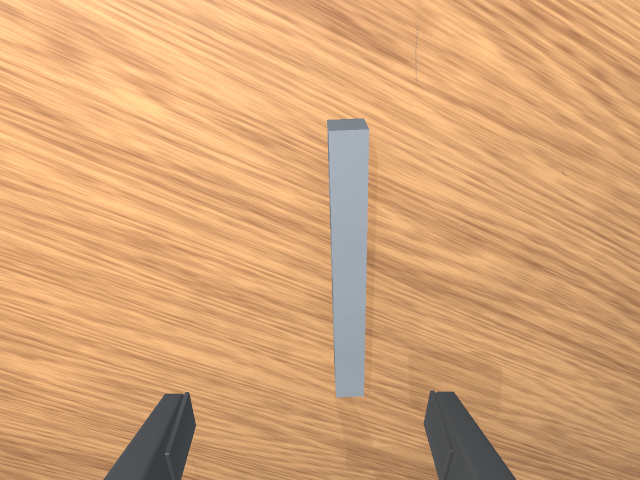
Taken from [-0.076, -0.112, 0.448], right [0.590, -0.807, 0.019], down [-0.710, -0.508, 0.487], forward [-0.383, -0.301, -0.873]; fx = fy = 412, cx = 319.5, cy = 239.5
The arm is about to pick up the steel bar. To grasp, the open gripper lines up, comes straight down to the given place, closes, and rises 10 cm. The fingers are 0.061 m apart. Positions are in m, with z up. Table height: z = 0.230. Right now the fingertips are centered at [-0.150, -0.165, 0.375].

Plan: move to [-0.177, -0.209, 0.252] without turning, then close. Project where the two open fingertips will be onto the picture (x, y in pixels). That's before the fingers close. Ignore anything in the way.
[292, 284] and [397, 284]

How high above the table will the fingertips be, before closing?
0.022 m

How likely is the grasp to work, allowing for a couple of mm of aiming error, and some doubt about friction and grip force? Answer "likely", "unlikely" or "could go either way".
could go either way

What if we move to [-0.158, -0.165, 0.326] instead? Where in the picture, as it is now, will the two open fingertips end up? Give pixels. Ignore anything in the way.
[216, 308] and [380, 307]

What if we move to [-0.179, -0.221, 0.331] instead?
[305, 409] and [448, 408]

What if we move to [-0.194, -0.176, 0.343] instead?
[184, 413] and [346, 412]
